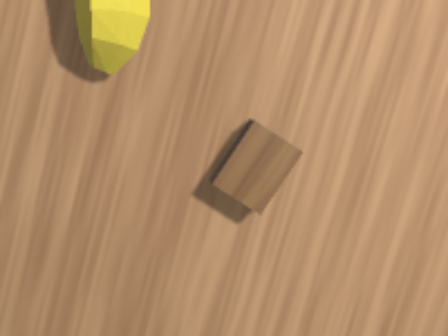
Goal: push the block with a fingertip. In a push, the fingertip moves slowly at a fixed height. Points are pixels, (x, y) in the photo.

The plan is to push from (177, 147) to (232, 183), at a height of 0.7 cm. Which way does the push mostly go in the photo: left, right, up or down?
right

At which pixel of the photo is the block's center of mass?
(254, 166)

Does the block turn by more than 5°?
Yes.
